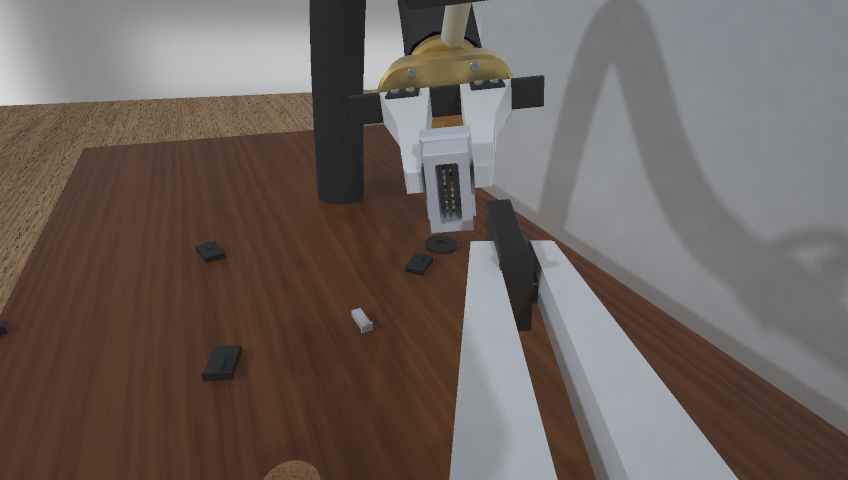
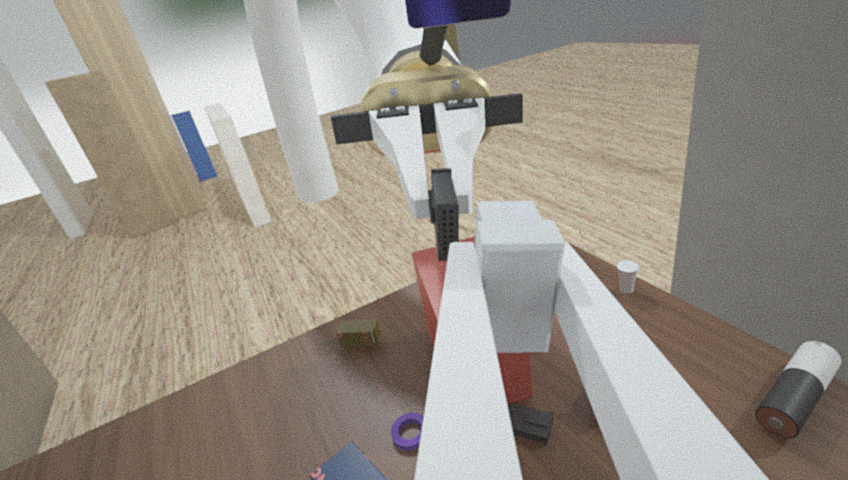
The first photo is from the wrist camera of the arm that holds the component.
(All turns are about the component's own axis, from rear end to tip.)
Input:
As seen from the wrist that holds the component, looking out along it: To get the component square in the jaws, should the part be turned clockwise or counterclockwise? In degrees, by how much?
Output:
Clockwise, 4°

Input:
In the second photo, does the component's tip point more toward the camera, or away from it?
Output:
Toward
